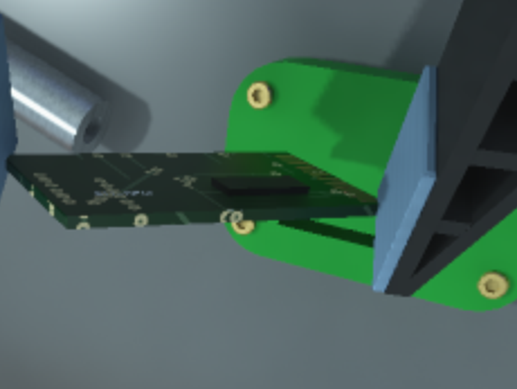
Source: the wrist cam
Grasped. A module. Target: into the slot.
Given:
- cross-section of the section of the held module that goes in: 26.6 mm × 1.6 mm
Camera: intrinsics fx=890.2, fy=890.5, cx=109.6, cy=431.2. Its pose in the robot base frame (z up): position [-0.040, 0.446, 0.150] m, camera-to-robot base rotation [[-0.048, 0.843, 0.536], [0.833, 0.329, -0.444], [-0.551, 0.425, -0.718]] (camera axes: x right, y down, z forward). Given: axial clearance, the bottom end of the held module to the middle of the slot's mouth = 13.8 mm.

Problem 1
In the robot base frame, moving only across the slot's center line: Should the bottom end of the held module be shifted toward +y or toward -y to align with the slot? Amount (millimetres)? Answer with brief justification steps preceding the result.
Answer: Move to the right ≈ -0.4 mm, along [-0.06, 1.00, 0.00]
Move toward the bottom of the picture ≈ 12.3 mm, along [1.00, 0.06, 0.00]
y: -0.4 × 1.0 + 12.3 × 0.06 = 0.3 mm
Answer: +y, 0.3 mm

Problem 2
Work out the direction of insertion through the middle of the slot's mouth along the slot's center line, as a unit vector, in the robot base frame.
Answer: [0.00, 0.00, -1.00]

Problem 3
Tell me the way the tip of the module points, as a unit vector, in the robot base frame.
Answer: [0.05, 0.56, -0.83]

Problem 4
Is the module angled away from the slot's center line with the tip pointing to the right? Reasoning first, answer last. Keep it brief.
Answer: Tip at [334, 181]
30 mm back along its center line: [152, 185]
If it were straight, that would be at [245, 235]
The difference has a component of 114.8 px to the left
At about 6.88 px/mm, that's 114.8 / 6.88 = 16.7 mm
Its back end leans asin(16.7 / 30) = 34° that way, so its tip points to the right
Answer: yes

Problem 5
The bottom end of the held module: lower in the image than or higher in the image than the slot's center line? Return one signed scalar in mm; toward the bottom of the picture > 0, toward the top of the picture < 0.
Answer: -12.3

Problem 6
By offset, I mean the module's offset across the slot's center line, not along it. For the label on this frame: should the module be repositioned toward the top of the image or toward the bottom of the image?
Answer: Bottom

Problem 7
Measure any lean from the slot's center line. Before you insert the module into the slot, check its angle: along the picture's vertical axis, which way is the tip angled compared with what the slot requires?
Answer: Down

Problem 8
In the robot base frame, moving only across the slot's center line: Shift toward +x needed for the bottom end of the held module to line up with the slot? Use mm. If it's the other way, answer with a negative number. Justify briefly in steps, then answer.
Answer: Move to the right ≈ -0.4 mm, along [-0.06, 1.00, 0.00]
Move toward the bottom of the picture ≈ 12.3 mm, along [1.00, 0.06, 0.00]
x: -0.4 × -0.06 + 12.3 × 1.0 = 12.3 mm
Answer: 12.3
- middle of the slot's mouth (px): [353, 236]
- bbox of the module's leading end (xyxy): [285, 151, 391, 215]
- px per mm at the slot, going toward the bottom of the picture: 5.9
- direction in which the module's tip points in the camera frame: [0.92, -0.12, 0.37]
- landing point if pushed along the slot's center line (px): [366, 162]
